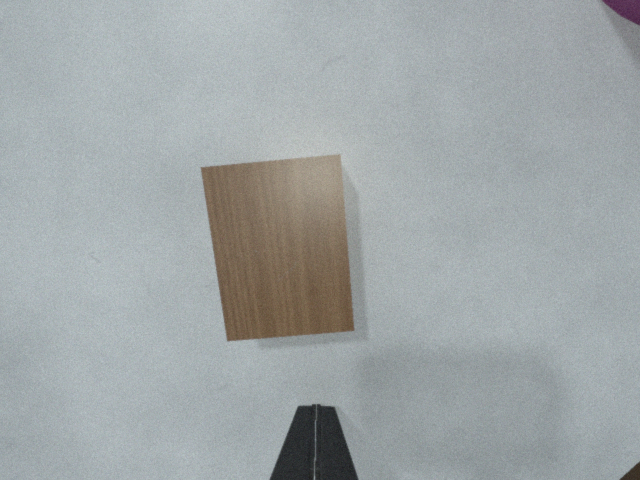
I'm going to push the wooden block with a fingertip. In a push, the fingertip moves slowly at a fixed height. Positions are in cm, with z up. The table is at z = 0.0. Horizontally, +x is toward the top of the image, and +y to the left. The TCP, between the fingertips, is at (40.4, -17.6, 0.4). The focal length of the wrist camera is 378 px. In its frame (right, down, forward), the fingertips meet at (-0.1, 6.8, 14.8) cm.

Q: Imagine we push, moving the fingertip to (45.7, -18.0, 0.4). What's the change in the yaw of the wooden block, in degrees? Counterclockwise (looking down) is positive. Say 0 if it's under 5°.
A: 7
